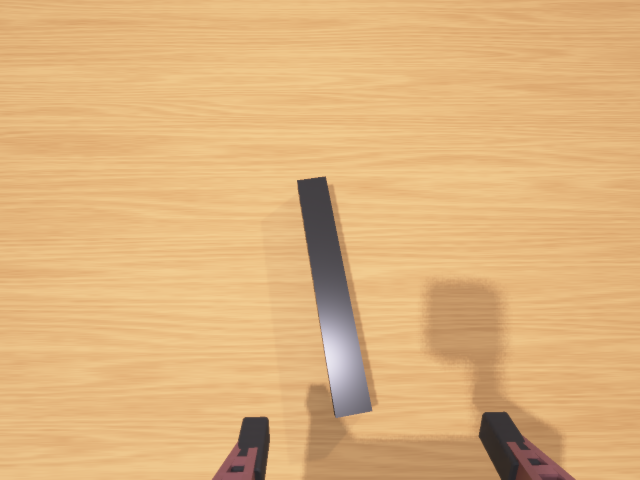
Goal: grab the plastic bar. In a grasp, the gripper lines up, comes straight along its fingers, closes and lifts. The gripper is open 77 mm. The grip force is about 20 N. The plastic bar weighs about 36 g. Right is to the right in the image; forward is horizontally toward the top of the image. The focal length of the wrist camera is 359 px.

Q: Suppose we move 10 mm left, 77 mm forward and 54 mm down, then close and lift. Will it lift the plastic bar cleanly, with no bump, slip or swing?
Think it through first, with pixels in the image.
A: Open fingertips: [270, 267] and [402, 266]
Their height above the table: 12 mm
Way in: clear.
The fingers overlap it by 9 mm from their tips.
Width at the pads: 19 mm
Once gripped, the pads press on it head-on.
Weight: about 36 g
Center of mass: [329, 285]
The pads can hold that.
Answer: Yes

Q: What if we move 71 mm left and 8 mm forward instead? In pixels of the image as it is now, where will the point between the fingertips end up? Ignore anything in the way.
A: [183, 403]

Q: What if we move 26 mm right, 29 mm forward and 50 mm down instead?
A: [406, 353]

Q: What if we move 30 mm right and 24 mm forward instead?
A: [449, 358]

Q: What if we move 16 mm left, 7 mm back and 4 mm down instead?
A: [330, 448]

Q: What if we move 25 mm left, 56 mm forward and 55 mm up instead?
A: [303, 226]

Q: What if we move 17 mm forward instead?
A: [372, 375]

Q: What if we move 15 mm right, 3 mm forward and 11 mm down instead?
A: [408, 414]

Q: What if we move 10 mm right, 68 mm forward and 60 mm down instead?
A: [370, 284]
